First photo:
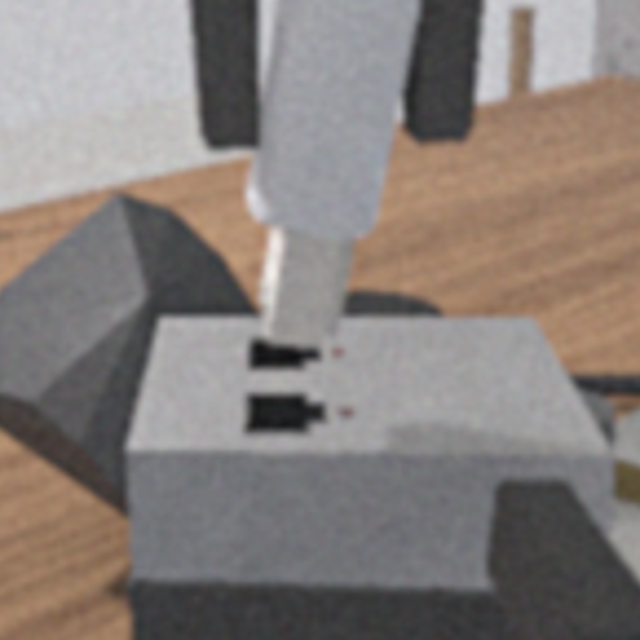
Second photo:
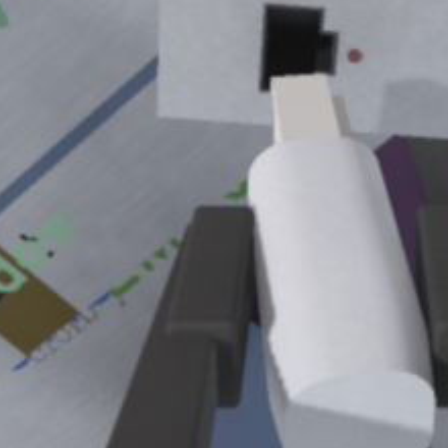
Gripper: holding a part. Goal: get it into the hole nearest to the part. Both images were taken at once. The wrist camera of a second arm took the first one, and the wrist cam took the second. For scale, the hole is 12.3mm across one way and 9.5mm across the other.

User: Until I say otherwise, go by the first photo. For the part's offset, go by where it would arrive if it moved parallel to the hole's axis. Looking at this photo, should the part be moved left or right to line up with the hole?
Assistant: It should be moved left.

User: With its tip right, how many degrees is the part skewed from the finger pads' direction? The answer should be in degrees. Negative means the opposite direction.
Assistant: -8

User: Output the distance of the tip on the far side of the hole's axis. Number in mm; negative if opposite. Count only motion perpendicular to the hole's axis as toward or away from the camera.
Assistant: -2.8

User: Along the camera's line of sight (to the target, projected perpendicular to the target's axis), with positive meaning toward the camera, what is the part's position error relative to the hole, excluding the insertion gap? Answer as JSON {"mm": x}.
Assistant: {"mm": 2.8}

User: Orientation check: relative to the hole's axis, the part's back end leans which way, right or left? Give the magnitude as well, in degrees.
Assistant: 9 deg right

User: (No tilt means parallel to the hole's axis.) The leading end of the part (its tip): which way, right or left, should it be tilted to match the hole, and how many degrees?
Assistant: Right, 9°

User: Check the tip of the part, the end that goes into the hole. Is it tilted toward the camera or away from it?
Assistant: Away from it

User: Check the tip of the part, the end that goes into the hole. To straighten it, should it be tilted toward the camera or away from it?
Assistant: Toward the camera
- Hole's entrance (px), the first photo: (277, 412)
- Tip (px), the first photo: (289, 323)
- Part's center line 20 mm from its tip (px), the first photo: (316, 172)
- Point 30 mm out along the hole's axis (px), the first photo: (275, 184)
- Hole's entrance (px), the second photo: (291, 50)
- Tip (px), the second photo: (298, 113)
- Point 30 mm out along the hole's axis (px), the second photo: (279, 159)
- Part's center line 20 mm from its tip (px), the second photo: (319, 219)
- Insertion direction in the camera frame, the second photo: [0.00, -0.37, 0.93]
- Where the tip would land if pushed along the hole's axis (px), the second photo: (301, 70)
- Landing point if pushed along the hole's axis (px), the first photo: (290, 421)
